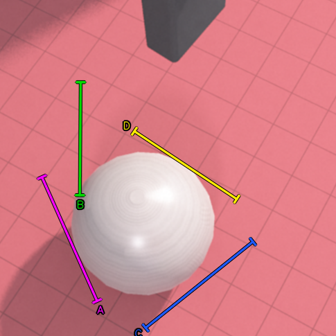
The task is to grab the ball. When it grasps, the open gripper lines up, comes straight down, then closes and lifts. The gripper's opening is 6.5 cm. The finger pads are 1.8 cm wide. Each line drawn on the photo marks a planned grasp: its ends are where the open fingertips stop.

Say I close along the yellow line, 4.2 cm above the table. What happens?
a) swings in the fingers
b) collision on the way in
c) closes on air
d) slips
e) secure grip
d
